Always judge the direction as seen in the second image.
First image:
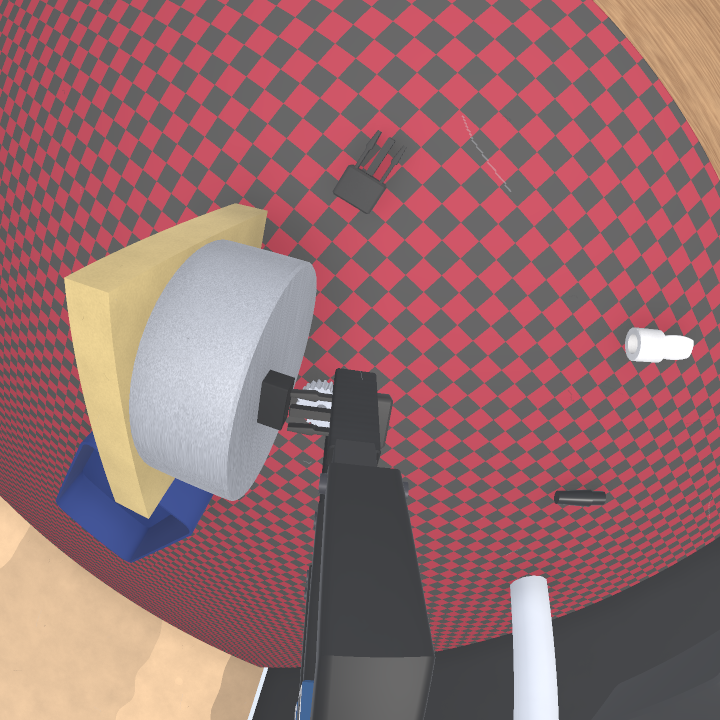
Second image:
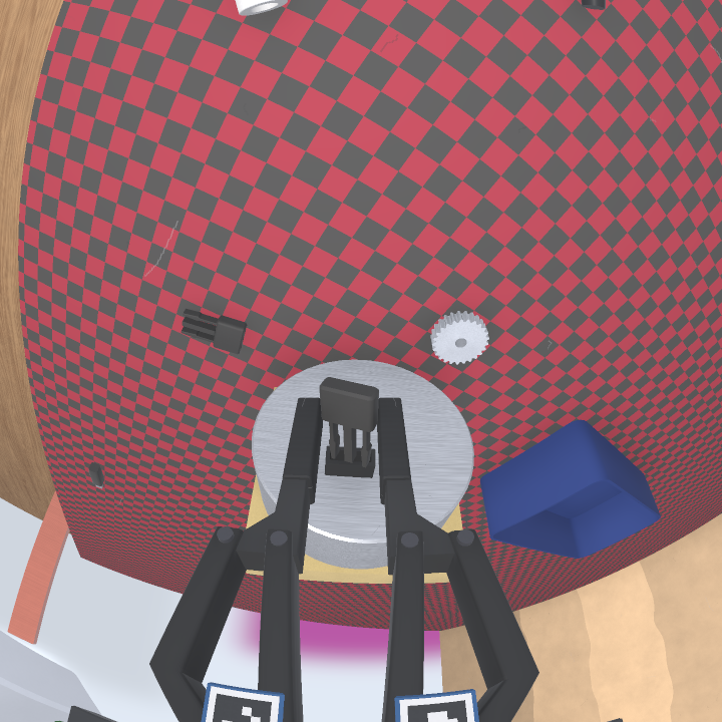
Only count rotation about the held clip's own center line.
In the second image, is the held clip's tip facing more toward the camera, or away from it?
away
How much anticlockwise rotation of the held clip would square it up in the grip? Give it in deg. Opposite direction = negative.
20
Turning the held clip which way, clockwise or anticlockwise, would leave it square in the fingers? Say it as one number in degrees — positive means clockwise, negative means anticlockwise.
-20
